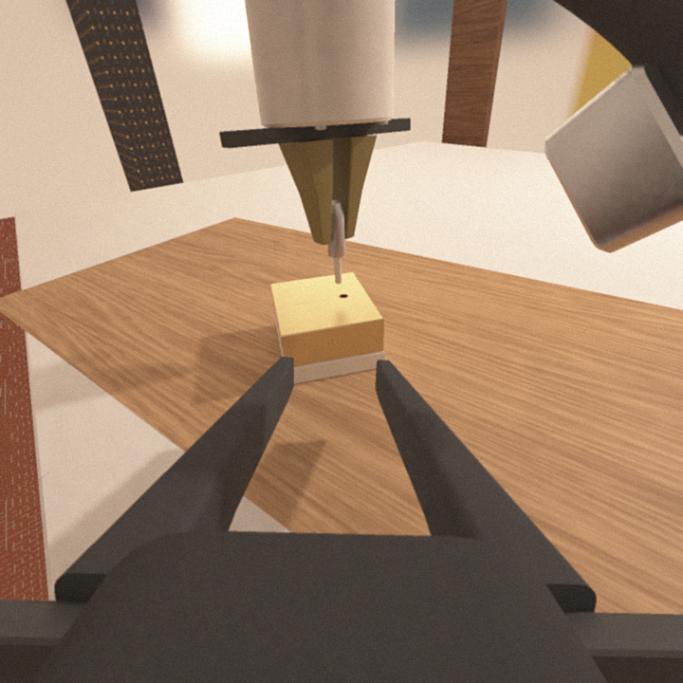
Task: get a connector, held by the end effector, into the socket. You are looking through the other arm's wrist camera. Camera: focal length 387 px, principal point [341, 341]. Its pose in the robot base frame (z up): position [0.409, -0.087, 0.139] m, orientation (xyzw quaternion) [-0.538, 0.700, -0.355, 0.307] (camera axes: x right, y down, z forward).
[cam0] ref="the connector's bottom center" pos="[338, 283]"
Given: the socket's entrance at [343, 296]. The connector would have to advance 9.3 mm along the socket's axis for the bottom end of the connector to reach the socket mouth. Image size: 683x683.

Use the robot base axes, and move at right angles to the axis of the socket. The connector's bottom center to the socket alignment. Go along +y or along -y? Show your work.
Move right ≈ 2.5 mm, along [-0.21, -0.98, 0.00]
Move farther from the camera ≈ 1.6 mm, along [0.98, -0.21, 0.00]
y: 2.5 × -0.98 + 1.6 × -0.21 = -2.8 mm
=> -y

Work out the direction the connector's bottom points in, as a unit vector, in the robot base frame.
[0.06, -0.01, -1.00]

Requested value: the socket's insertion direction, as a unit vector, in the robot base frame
[0.00, 0.00, -1.00]

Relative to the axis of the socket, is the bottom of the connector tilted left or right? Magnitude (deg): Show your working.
Bottom at [338, 283]
30 mm back along its center line: [335, 232]
If it were straight, that would be at [335, 231]
The difference has a component of 0.0 px right
At about 1.89 px/mm, that's 0.0 / 1.89 = 0.0 mm
Its top leans asin(0.0 / 30) = 0° that way
=> 0°

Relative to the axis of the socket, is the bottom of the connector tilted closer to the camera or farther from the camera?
farther

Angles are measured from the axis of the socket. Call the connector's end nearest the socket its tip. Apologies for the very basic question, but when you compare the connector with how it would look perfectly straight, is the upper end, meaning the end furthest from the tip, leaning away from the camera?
No

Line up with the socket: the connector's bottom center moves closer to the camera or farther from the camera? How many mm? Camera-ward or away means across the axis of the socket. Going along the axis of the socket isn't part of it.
1.6 mm farther
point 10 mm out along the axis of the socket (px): [342, 280]
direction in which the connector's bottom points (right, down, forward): [0.05, 0.79, 0.61]
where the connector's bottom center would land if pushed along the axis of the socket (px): [339, 297]
